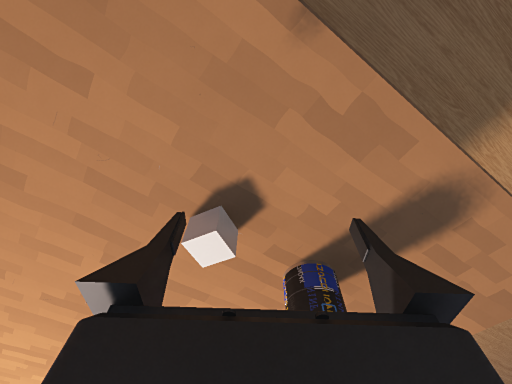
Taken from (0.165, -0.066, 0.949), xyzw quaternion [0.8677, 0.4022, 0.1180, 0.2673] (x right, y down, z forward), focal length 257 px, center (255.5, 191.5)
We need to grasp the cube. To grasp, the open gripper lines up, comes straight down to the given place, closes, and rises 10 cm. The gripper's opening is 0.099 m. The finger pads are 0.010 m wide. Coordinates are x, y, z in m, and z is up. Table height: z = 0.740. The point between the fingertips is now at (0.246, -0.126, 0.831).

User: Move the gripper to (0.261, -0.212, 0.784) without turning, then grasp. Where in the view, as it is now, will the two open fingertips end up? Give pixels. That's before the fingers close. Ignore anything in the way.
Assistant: (147, 242) and (258, 246)

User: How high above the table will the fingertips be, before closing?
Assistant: 0.044 m

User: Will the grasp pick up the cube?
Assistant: No.

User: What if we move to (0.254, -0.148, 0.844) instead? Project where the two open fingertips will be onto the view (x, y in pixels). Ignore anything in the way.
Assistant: (166, 258) and (330, 264)

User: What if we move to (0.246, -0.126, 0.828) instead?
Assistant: (186, 214) and (349, 220)

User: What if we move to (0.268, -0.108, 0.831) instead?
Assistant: (233, 225) and (394, 231)

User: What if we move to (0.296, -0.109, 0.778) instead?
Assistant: (261, 203) and (380, 207)

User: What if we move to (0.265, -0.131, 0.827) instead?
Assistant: (205, 235) and (357, 241)

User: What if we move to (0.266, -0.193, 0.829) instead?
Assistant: (147, 278) and (282, 283)

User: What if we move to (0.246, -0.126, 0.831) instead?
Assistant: (186, 218) and (351, 224)
